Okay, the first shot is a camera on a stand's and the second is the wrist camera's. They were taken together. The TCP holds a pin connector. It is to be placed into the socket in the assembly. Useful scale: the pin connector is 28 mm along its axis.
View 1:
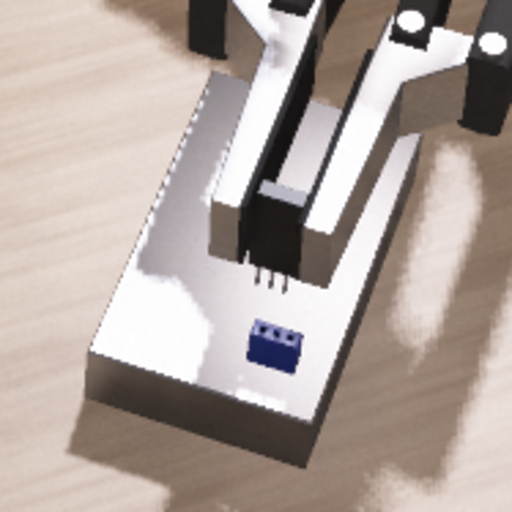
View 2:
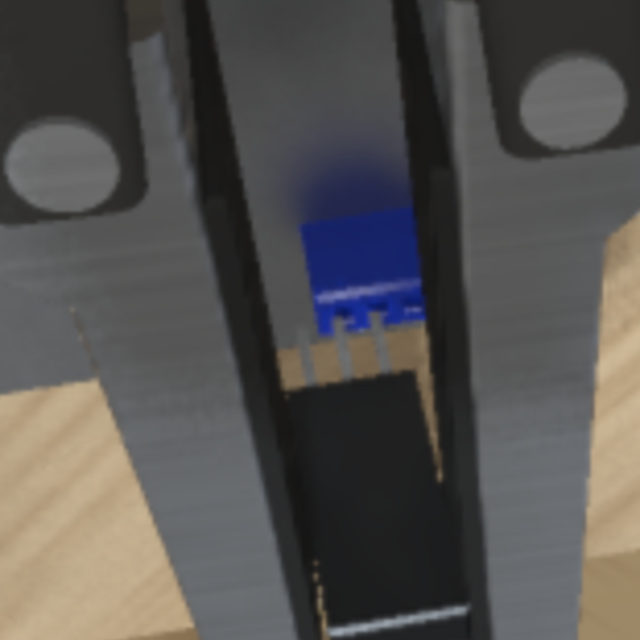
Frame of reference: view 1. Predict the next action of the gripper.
Move the pin connector 2.2 mm to the right and 5.4 mm toward the viewer. Then push it straight in.

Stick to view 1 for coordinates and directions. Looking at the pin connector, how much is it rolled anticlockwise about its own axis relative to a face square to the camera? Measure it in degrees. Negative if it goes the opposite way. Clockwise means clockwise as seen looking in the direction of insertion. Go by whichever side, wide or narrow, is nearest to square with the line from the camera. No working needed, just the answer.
-11.8
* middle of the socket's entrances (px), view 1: (276, 333)
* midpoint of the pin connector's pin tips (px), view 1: (270, 287)
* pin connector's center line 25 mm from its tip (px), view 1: (282, 203)
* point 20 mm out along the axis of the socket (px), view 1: (286, 267)
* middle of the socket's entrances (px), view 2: (378, 309)
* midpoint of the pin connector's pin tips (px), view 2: (337, 321)
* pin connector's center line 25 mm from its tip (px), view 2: (394, 603)
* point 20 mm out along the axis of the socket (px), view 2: (423, 516)
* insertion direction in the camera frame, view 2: [-0.20, -0.80, 0.56]
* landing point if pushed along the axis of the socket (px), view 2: (326, 264)
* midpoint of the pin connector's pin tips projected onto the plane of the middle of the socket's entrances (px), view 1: (268, 306)

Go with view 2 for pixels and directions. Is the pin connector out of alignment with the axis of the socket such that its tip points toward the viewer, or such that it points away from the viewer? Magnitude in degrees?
0.0°
